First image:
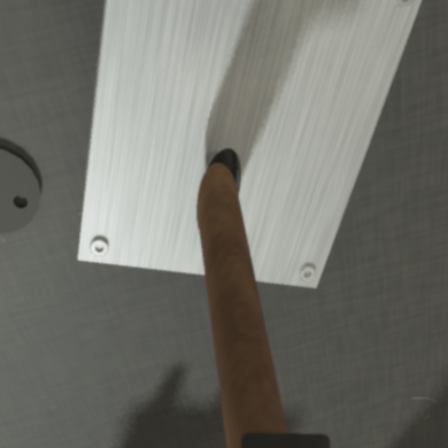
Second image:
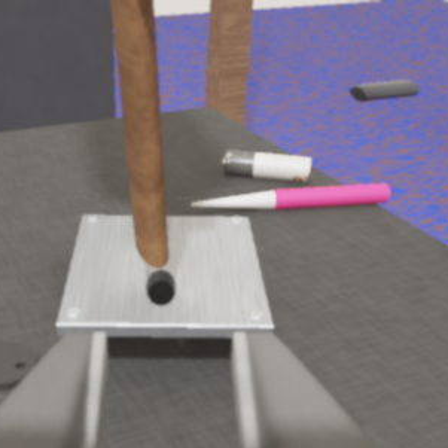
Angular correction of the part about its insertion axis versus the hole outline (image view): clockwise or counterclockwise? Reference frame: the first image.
clockwise
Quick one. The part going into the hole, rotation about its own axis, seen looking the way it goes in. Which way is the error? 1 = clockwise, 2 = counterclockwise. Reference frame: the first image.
2
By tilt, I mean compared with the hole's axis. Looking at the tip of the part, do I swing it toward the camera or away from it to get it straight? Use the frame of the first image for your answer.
Away
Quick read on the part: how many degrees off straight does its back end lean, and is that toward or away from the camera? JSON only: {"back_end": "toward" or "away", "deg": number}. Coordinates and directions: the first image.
{"back_end": "away", "deg": 4}
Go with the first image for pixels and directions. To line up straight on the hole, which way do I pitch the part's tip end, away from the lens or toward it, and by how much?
Away from the lens, 4°
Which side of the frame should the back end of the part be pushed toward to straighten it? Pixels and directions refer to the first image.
Right
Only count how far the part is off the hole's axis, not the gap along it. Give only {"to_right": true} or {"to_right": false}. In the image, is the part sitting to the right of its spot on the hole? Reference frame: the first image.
{"to_right": false}
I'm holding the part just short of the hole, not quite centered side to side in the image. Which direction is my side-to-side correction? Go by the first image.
Rightward.
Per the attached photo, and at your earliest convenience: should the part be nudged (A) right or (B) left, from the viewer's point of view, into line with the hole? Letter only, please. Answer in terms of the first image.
A
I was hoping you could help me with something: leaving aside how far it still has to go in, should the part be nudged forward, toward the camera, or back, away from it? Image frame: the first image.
back
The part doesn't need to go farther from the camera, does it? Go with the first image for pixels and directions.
Yes, it does.
